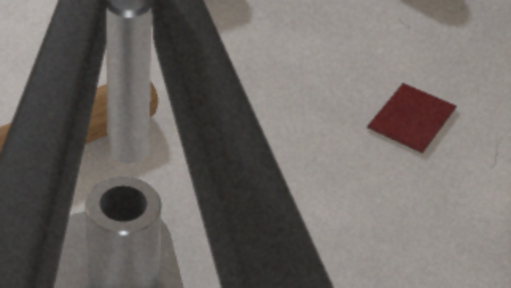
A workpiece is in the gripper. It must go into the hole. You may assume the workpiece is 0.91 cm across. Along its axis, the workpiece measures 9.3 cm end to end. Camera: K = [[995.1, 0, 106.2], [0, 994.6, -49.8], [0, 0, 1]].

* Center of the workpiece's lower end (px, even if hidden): (128, 150)
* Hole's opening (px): (123, 203)
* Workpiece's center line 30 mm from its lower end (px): (128, 45)
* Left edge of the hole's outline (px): (99, 203)
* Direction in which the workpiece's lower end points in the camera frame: [0.01, 0.82, 0.57]
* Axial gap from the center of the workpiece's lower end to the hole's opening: 15.2 mm
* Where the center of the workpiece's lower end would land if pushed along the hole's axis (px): (127, 199)

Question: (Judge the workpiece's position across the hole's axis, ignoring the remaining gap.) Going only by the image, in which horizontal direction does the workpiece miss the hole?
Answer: Rightward

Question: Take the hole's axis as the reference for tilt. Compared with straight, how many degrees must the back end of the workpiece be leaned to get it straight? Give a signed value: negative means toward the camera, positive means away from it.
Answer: +1.6°

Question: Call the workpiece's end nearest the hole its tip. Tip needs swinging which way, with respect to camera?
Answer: Toward the camera.
